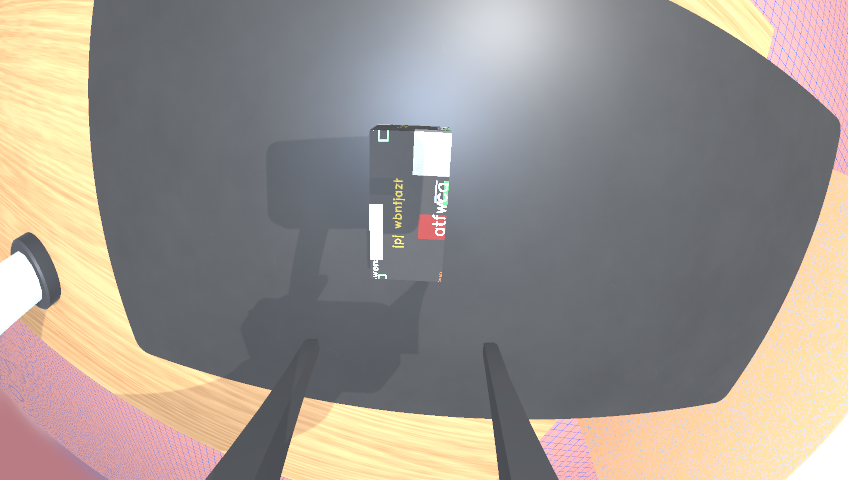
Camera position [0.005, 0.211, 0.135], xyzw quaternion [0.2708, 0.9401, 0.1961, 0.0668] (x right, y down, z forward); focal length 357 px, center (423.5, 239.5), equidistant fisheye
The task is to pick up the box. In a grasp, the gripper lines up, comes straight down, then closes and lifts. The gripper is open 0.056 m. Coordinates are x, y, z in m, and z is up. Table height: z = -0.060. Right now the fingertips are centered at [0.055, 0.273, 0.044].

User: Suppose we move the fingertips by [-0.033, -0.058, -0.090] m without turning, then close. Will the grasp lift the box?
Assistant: No

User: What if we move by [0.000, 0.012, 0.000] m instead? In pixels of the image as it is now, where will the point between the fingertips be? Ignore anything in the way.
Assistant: [418, 368]

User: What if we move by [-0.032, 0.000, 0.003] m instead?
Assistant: [484, 311]

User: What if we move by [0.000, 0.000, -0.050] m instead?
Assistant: [408, 274]

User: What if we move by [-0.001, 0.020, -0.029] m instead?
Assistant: [433, 332]

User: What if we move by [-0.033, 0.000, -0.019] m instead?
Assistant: [481, 273]

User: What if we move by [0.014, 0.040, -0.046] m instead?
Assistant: [427, 348]

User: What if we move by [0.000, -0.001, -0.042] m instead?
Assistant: [406, 282]

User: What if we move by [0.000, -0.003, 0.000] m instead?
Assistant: [394, 342]
